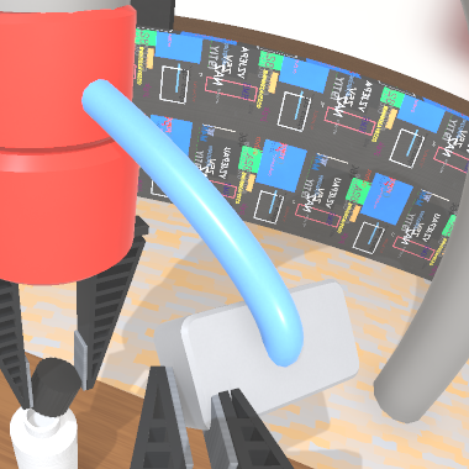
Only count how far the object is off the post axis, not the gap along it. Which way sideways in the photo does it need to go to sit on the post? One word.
left
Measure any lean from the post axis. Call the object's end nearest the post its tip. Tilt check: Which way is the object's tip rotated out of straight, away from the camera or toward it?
The tip is rotated 7° toward the camera.
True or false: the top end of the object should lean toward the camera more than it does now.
True
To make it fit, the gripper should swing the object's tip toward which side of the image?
Right
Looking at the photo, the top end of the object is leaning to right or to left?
right
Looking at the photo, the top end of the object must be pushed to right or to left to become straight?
left
